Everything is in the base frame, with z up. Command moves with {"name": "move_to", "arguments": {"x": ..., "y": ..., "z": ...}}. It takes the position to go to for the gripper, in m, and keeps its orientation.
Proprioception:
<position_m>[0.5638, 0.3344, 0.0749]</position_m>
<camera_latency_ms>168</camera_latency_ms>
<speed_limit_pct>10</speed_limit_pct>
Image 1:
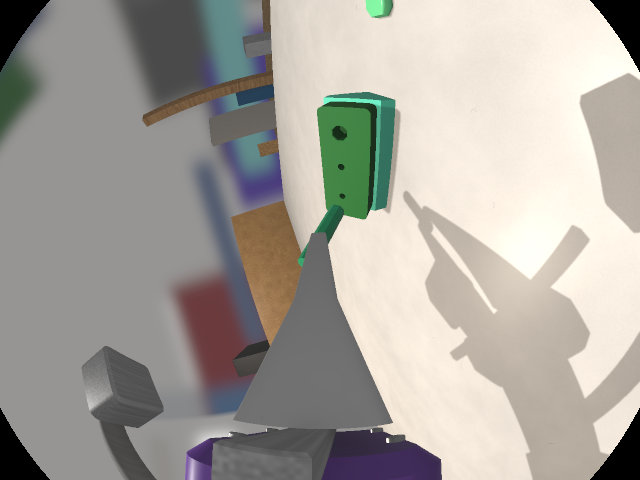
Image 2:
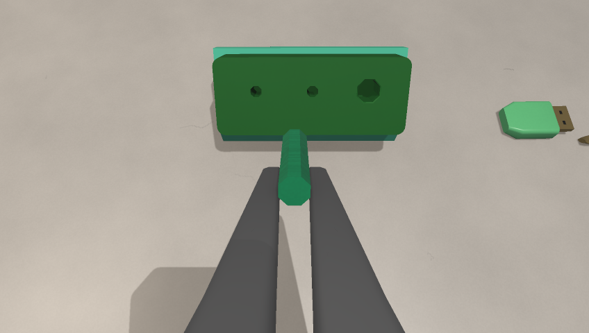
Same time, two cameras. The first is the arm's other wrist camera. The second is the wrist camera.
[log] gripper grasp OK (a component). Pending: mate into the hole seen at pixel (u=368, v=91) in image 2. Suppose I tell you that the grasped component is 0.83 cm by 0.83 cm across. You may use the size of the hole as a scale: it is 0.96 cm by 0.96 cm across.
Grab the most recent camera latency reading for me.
168 ms

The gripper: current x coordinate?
0.5638 m

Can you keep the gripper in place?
{"name": "move_to", "arguments": {"x": 0.5638, "y": 0.3344, "z": 0.0749}}
